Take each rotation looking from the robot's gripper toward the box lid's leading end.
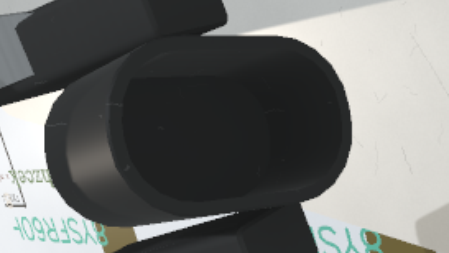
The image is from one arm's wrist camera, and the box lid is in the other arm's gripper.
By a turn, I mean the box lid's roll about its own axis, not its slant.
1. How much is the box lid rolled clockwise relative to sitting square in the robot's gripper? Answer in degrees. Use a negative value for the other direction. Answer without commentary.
-15
